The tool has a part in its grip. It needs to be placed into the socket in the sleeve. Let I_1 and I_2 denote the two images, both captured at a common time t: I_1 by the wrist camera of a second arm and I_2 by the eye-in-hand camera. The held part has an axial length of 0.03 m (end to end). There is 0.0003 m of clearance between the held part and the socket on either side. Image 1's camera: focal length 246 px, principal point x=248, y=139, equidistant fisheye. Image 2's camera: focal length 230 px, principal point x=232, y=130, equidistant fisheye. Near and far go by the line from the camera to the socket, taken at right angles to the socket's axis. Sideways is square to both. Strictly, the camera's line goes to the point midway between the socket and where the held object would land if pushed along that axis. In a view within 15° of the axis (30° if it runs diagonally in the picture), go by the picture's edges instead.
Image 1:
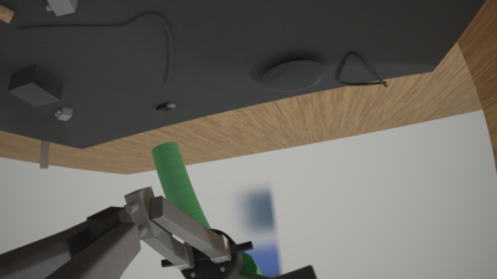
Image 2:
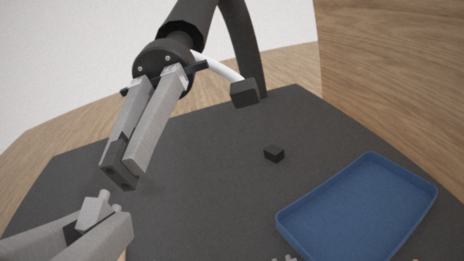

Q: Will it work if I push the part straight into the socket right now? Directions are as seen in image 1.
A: No. Twist the part 14 deg counterclockwise, as seen from its tail end. Then slide it straight in.
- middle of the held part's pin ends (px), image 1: x=132, y=221
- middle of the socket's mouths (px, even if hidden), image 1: x=120, y=229
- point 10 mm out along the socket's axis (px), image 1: x=128, y=224
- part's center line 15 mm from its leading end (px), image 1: x=142, y=214
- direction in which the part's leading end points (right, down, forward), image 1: [-0.04, 0.01, -1.00]
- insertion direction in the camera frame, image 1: [-0.03, 0.01, -1.00]
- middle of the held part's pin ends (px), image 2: x=111, y=199
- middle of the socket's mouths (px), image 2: x=118, y=179
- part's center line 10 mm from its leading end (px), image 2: x=107, y=213
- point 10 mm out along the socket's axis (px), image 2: x=113, y=191
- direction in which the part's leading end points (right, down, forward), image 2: [-0.03, -0.67, 0.74]
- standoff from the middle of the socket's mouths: 1.55 cm
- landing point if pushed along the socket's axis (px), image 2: x=118, y=179
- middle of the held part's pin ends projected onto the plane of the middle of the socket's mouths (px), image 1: x=121, y=229
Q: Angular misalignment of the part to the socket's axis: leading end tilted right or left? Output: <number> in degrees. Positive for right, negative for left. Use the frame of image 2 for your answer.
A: 0
